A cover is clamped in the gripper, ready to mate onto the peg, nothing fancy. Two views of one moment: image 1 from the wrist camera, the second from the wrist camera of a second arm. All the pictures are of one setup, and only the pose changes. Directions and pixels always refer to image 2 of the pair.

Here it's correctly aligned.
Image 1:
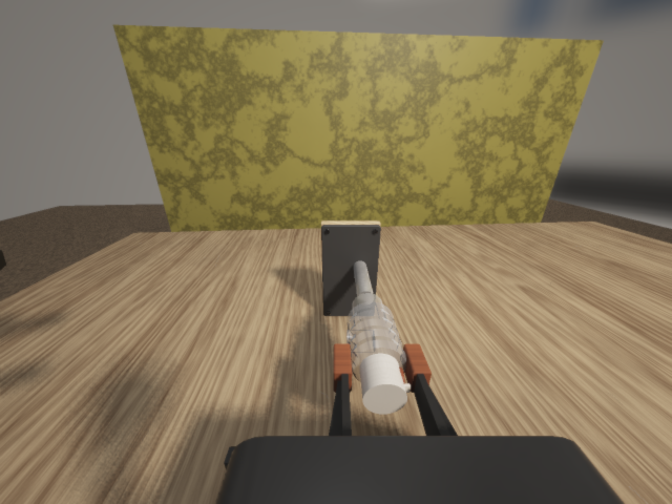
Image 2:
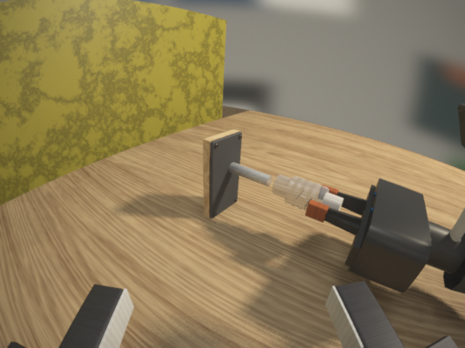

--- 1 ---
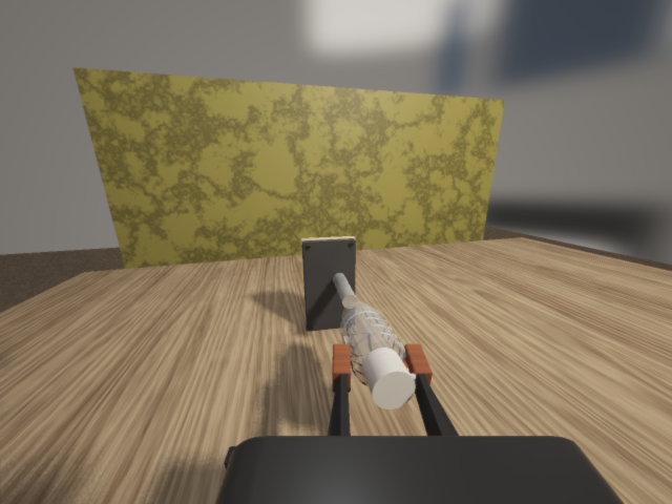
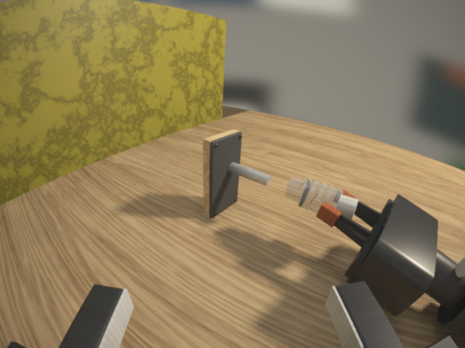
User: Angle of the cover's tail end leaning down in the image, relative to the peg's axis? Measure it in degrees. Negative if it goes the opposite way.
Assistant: -1.8
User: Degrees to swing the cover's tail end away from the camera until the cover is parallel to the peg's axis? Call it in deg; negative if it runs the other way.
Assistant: 1.2
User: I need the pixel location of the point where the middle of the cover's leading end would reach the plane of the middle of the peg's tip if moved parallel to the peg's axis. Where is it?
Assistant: (269,180)

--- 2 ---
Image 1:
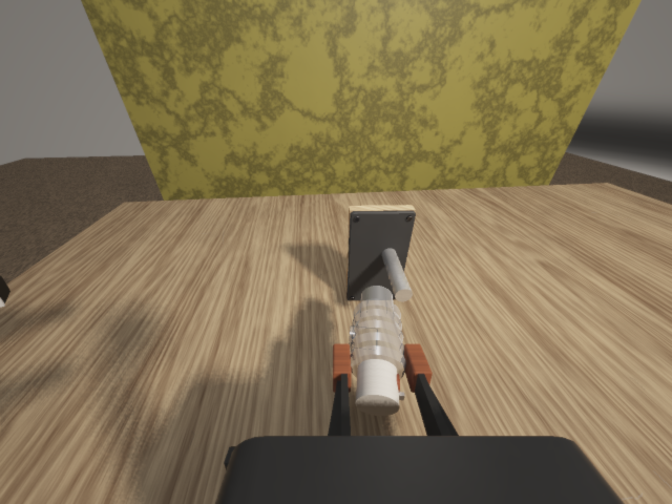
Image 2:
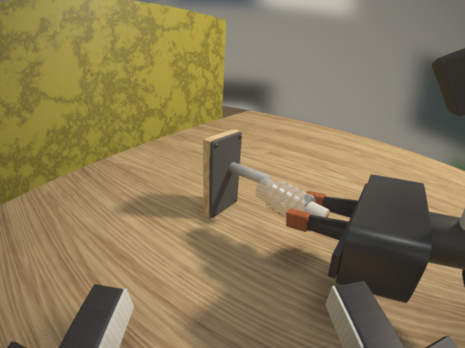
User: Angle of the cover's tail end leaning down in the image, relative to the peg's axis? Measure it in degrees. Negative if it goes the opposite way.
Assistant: 5.1
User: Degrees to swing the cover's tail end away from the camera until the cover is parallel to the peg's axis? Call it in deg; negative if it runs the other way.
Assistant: 8.0
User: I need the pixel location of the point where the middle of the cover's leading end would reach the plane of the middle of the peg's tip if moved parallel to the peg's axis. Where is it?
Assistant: (260,187)

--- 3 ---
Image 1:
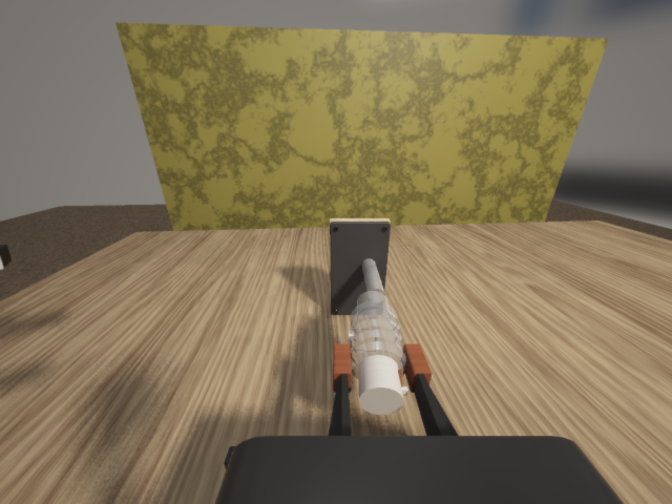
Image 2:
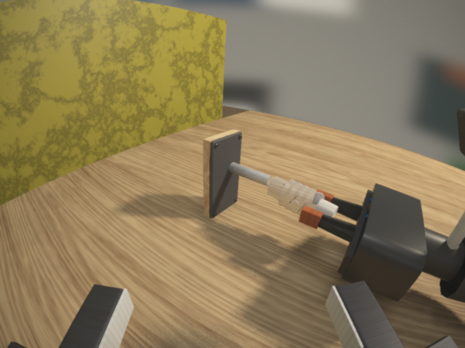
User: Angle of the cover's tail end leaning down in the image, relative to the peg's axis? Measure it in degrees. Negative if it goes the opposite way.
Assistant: 4.9
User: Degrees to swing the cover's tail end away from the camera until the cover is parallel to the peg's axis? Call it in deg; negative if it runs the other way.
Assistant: 1.8
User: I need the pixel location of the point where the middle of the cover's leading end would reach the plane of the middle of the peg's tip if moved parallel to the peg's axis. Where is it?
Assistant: (267,183)

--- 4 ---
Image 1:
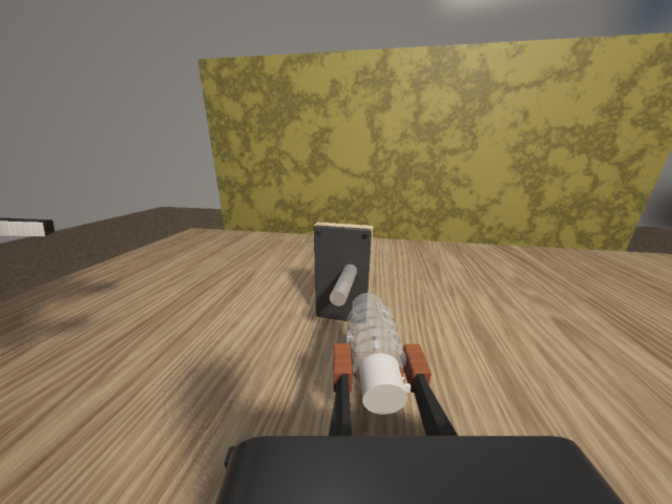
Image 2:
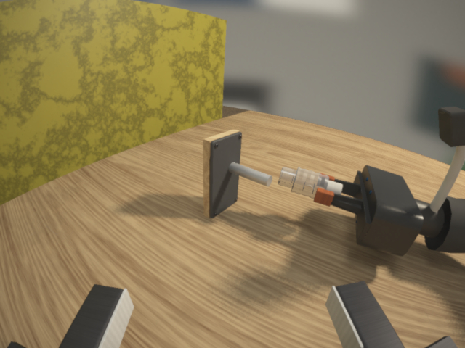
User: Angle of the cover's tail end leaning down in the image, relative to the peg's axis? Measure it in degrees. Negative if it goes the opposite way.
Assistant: -4.0
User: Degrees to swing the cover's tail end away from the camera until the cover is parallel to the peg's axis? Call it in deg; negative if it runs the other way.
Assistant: -13.5
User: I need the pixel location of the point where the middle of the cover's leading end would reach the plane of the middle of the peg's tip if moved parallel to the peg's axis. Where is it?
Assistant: (278,174)
